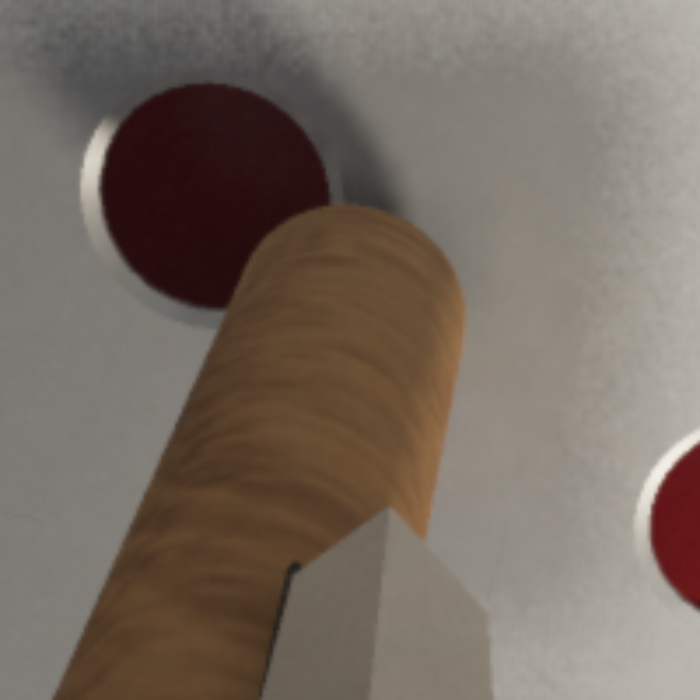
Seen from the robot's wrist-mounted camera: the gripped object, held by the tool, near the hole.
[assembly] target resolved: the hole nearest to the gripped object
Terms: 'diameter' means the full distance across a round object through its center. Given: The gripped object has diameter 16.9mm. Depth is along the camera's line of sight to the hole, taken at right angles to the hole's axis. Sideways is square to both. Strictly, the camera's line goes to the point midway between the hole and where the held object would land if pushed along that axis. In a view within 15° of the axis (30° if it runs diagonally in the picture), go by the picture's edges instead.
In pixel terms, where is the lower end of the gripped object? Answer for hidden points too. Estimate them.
(353, 309)
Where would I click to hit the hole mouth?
(212, 202)
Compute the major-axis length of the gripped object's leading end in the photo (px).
197 px
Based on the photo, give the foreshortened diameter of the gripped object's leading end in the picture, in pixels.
181 px
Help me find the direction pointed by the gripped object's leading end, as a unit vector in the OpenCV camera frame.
[0.05, -0.47, 0.88]
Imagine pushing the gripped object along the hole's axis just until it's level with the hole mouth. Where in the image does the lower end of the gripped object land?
(357, 298)
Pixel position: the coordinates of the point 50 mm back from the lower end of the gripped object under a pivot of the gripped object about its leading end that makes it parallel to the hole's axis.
(243, 597)
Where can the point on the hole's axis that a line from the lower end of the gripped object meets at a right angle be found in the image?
(206, 212)
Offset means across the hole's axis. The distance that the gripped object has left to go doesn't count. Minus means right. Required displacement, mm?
12.7 mm
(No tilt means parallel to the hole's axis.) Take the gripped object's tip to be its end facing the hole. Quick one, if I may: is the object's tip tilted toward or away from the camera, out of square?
Toward
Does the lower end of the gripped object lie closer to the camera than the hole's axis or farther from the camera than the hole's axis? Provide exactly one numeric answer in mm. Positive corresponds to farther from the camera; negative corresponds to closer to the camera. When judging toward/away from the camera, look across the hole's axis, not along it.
1.4
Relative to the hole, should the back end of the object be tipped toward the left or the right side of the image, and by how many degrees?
Toward the left side, 2 degrees
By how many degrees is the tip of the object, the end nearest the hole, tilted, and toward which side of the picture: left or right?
2° to the left
